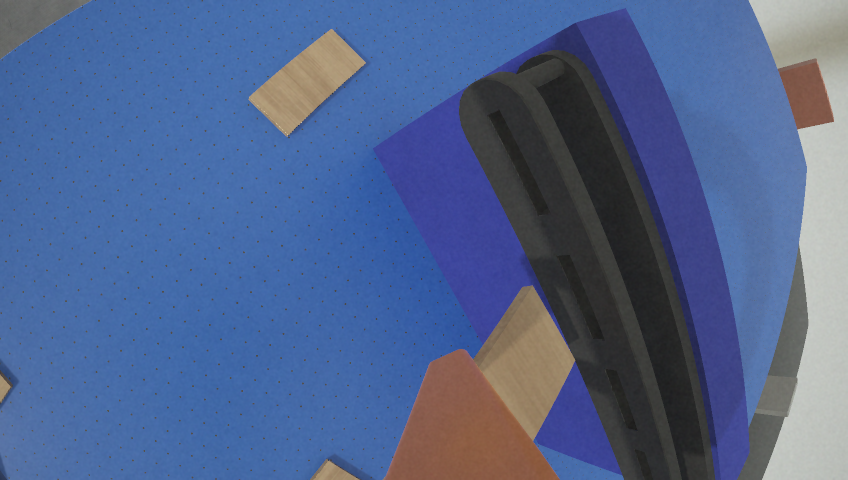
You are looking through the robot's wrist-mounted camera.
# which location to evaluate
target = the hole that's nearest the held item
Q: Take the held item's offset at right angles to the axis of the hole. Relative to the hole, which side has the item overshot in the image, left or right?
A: Left
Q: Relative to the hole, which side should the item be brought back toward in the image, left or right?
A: Right
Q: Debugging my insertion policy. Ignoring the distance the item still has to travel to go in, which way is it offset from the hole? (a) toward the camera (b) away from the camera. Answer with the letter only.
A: b
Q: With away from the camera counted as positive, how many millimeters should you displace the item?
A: -1.8 mm
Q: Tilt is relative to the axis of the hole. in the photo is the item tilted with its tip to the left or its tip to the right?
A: left
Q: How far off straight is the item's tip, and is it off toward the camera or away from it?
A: 6°, away from the camera
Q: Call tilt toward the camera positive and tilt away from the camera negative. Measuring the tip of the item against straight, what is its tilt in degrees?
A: -6°
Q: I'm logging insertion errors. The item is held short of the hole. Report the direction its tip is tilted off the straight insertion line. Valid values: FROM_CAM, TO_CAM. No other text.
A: FROM_CAM
